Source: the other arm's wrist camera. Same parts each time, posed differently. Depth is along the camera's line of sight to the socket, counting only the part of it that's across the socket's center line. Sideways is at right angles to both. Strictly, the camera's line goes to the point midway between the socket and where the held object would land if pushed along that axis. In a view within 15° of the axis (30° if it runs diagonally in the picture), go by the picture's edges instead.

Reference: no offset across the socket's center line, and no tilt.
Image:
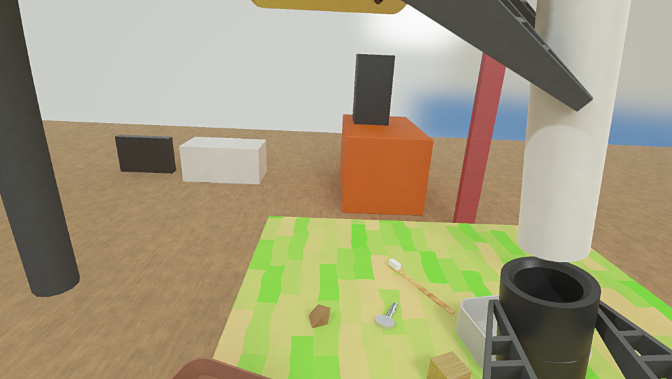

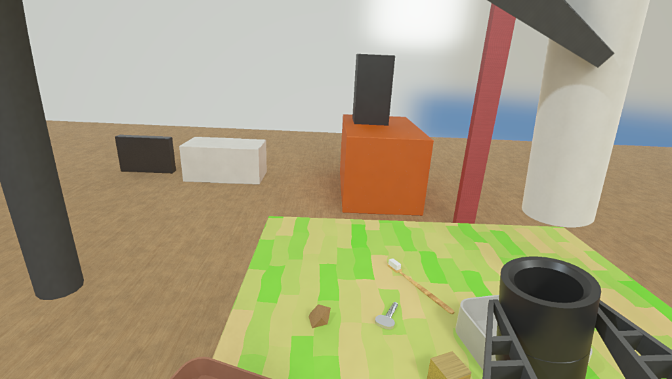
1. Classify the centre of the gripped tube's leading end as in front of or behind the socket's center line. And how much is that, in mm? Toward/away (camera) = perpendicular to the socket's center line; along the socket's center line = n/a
3.6 mm behind
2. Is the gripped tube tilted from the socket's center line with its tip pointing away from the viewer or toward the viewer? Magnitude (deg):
1 deg away
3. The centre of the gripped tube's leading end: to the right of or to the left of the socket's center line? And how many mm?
0.2 mm right
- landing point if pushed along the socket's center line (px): [549, 273]
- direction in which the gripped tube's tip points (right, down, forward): [0.06, 0.92, 0.40]

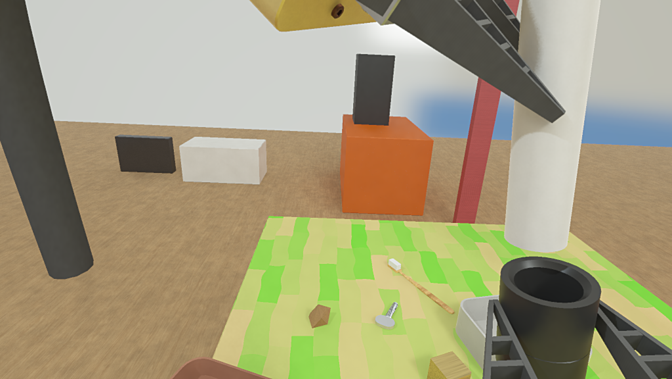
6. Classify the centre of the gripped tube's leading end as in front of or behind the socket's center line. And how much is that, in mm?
12.2 mm behind
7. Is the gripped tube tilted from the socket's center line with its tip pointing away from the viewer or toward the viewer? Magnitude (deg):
3 deg toward
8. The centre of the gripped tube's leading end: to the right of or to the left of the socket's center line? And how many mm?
5.2 mm left
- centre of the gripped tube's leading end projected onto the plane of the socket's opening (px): [532, 257]
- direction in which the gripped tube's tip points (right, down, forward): [0.07, 0.95, 0.31]

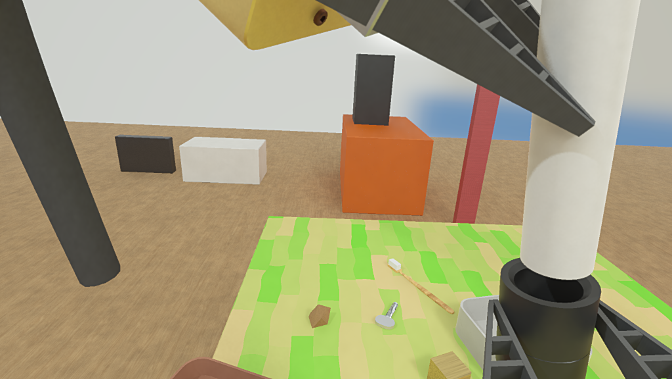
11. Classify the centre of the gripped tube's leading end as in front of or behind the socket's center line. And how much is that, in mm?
2.7 mm in front
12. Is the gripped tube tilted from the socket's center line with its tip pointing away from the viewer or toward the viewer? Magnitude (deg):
1 deg away
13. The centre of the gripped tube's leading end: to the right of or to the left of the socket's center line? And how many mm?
1.4 mm right
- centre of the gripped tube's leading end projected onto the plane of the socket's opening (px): [552, 284]
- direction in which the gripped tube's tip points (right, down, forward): [0.11, 0.93, 0.36]

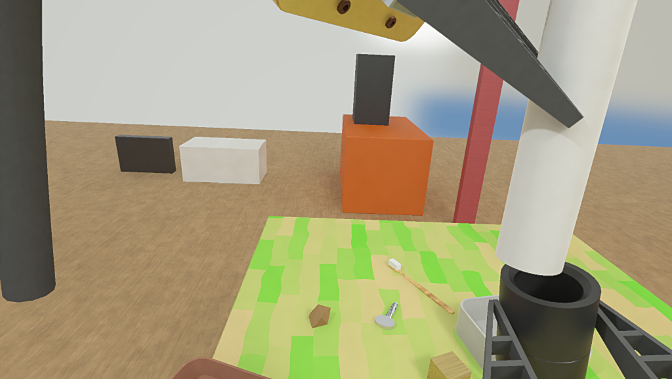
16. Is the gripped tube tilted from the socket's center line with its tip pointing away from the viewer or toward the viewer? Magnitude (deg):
9 deg toward
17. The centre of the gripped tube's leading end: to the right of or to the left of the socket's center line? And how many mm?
6.3 mm left
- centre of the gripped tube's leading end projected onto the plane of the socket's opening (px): [525, 278]
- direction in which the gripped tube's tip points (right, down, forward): [-0.08, 0.96, 0.27]

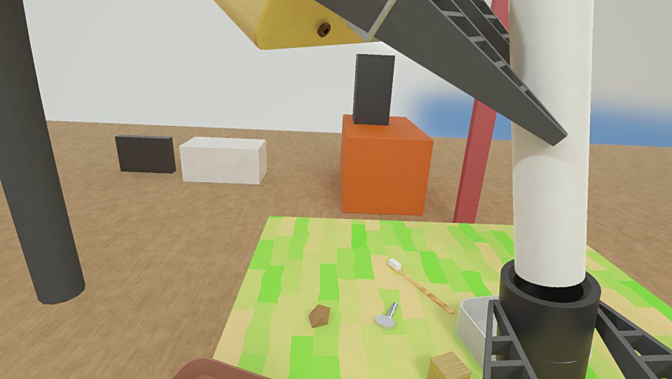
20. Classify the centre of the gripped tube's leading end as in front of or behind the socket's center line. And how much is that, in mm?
0.0 mm
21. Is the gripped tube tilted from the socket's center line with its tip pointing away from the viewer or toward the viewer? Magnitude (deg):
4 deg toward
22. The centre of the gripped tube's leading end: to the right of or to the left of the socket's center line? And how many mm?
0.2 mm left
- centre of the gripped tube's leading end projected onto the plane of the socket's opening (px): [547, 279]
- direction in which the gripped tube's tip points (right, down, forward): [0.14, 0.96, 0.25]

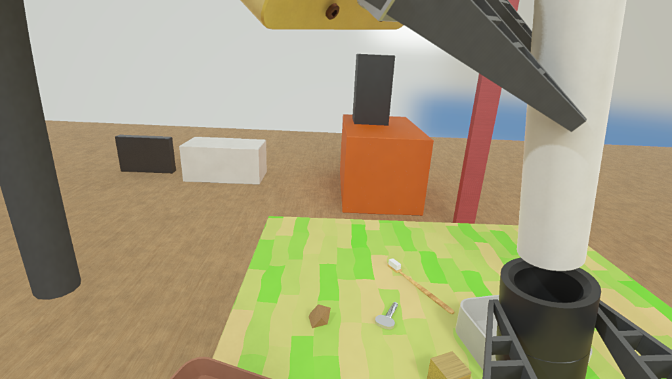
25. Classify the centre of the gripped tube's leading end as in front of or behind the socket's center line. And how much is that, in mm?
4.8 mm behind
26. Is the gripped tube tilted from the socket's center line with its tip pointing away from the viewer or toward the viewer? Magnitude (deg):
2 deg away
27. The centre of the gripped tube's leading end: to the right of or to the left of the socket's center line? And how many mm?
0.3 mm left
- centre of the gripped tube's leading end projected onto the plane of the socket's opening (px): [547, 271]
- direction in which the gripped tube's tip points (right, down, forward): [0.13, 0.92, 0.38]

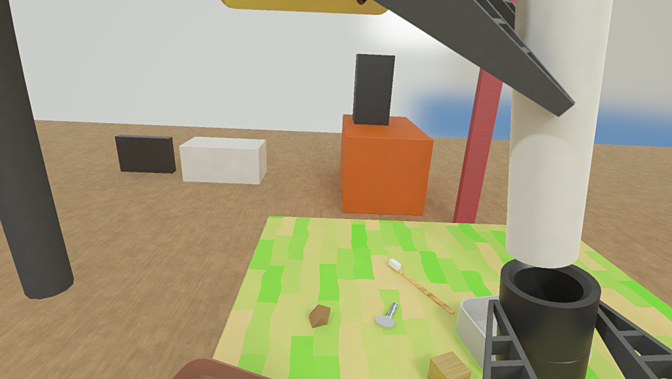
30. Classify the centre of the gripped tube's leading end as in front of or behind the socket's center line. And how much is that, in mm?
4.0 mm in front
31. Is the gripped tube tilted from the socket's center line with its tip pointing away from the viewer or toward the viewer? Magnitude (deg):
3 deg away
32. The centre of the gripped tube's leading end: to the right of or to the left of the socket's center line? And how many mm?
2.9 mm left
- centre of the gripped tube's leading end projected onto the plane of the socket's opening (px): [536, 284]
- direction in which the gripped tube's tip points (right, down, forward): [0.15, 0.91, 0.39]
